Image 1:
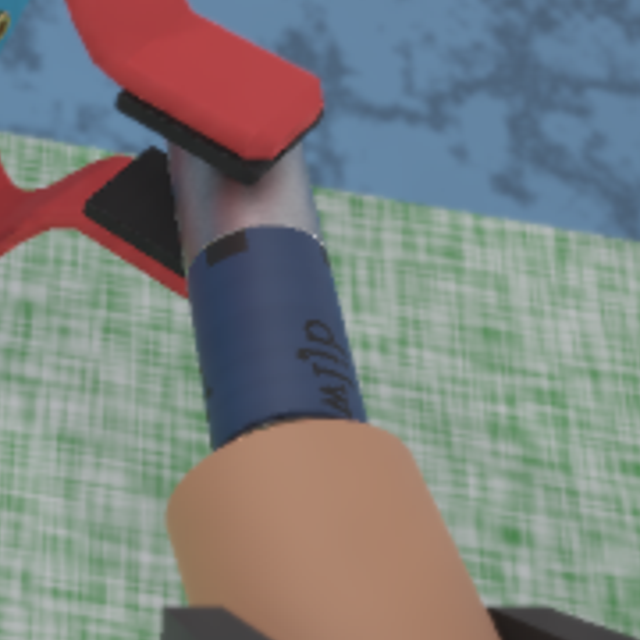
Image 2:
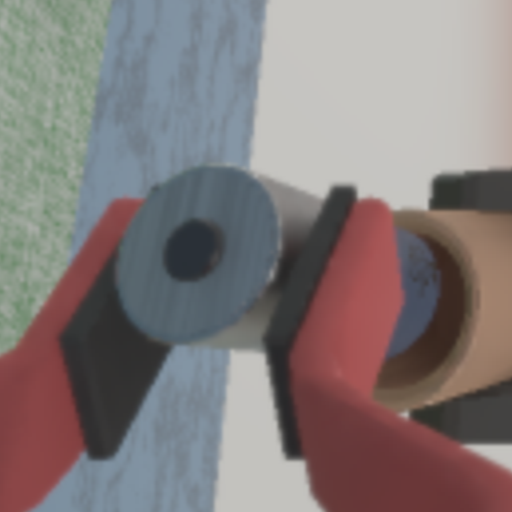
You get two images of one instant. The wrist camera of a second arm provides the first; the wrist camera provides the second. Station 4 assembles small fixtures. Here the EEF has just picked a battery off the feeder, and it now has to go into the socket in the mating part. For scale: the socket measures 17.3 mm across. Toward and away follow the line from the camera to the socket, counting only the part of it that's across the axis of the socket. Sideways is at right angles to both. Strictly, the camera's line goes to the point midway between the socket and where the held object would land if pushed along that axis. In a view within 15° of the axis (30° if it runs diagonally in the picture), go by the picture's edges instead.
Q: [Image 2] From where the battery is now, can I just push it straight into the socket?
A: No. Tilt the battery's rear end 6° toward the bottom of the picture and 6° to the far side, pivoting on its leading end. Move the battery 2 mm toward the bottom of the picture. Then guide it straight in.
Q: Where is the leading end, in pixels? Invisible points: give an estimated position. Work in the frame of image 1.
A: (292, 459)
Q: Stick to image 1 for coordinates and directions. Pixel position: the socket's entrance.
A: (287, 497)
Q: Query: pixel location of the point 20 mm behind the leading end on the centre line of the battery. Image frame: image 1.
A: (262, 304)
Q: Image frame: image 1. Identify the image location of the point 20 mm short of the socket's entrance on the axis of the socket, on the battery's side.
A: (230, 347)
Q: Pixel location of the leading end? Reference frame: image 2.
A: (380, 293)
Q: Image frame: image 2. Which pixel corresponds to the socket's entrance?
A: (394, 309)
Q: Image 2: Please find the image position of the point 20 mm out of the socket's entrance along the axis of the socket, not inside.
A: (317, 319)
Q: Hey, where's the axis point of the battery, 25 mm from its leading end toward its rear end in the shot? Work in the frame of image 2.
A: (303, 275)
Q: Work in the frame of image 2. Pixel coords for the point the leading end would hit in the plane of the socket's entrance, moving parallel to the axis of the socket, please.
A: (396, 291)
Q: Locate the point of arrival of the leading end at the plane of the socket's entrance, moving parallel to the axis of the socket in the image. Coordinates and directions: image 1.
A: (307, 496)
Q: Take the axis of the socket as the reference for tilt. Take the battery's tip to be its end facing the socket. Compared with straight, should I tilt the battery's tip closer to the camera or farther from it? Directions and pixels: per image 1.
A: Closer to the camera.
